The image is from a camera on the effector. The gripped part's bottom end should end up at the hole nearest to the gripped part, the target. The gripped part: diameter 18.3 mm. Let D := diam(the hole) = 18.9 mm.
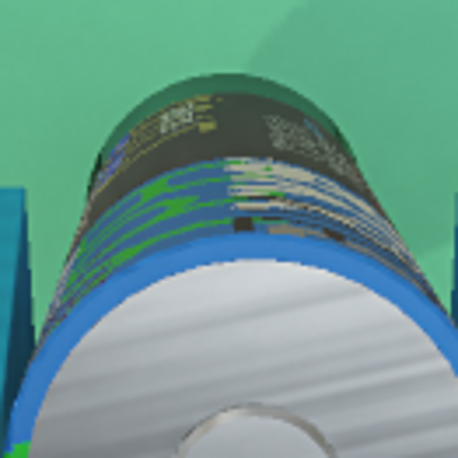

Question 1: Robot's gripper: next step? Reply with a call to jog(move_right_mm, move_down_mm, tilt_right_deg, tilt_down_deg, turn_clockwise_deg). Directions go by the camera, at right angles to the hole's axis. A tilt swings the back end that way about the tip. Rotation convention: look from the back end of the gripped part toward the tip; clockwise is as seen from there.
jog(0.0, -0.2, 0, 0, 0)

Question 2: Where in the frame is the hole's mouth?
(226, 217)

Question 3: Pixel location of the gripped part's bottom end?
(228, 240)

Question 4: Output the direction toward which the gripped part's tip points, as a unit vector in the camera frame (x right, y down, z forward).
[0.00, -0.27, 0.96]

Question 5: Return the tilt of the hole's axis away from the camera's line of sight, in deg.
7.4 degrees

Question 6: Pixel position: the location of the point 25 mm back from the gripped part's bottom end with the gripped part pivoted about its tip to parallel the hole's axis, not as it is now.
(236, 306)

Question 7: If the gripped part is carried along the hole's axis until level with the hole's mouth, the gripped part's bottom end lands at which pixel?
(226, 220)

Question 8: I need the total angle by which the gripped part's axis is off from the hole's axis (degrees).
0.1 degrees
